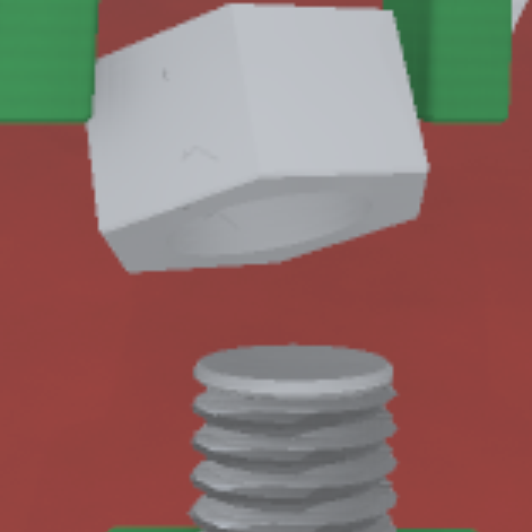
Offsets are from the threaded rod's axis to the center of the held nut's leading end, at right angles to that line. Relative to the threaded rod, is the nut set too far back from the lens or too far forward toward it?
Too far back from the lens, 4.2 mm.
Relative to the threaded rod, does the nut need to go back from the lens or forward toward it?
Forward toward the lens, 4.2 mm.
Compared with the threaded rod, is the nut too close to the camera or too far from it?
Too far
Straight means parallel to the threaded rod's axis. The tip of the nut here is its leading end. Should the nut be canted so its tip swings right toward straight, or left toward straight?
Left
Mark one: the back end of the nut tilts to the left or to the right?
left
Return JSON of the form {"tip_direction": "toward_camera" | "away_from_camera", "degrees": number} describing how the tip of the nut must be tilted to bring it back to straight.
{"tip_direction": "away_from_camera", "degrees": 19}
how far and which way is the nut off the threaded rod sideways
2.0 mm left
